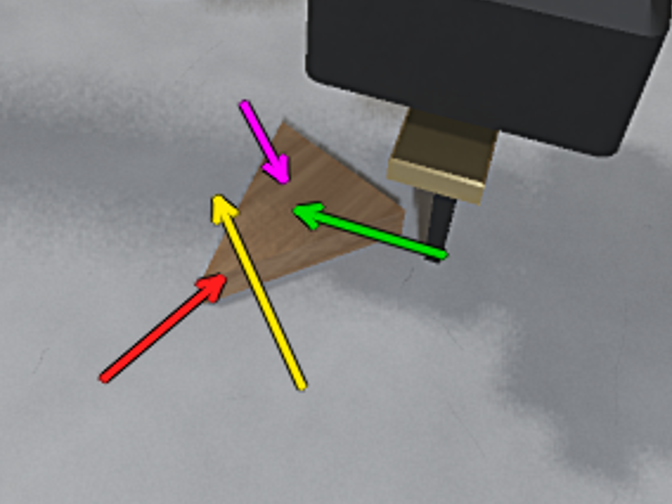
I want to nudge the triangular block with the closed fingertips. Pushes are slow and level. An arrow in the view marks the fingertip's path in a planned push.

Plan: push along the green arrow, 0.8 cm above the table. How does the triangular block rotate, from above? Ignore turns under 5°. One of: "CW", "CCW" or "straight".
CCW
